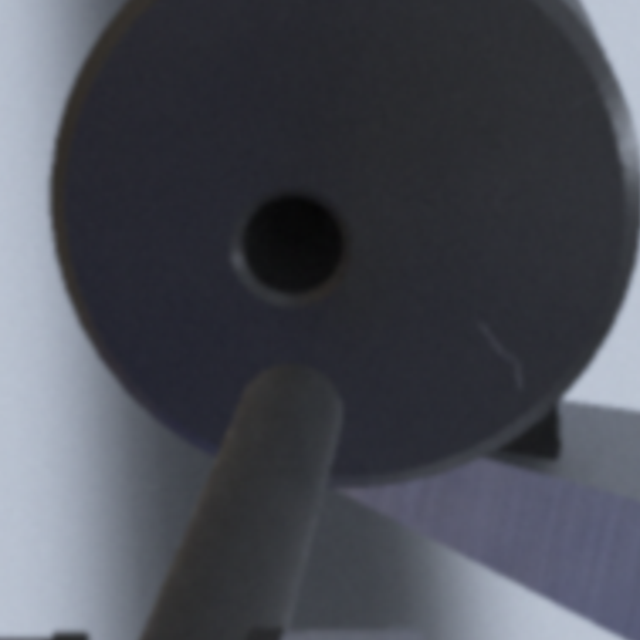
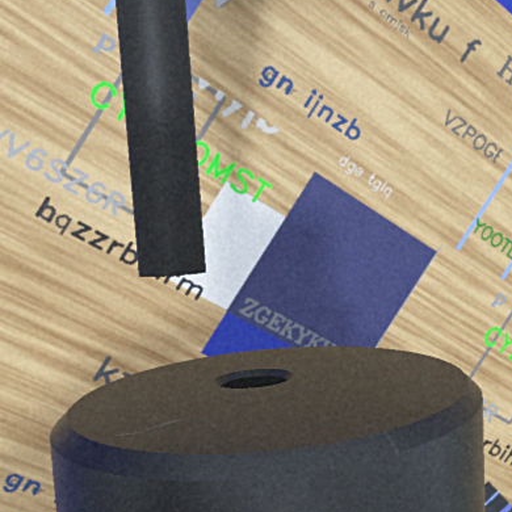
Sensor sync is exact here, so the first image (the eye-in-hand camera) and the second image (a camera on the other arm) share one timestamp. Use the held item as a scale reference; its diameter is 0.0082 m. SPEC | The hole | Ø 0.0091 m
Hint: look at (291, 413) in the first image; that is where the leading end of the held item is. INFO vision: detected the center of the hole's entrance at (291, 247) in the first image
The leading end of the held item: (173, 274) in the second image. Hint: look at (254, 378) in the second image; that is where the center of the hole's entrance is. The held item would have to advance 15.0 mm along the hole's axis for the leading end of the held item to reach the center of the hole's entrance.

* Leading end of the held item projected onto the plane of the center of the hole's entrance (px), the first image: (310, 349)
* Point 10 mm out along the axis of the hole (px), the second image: (249, 306)
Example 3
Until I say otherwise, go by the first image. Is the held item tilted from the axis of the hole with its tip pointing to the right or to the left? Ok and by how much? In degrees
1° right
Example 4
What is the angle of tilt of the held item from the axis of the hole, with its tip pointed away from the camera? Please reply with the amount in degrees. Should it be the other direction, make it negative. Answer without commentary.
-1
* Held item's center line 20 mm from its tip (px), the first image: (251, 529)
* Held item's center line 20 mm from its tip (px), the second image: (160, 118)
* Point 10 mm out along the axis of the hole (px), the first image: (277, 281)
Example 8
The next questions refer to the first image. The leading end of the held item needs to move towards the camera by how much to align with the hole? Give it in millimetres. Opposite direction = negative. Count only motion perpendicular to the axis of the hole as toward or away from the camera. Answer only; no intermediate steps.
8
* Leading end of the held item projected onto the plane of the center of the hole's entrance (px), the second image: (181, 386)
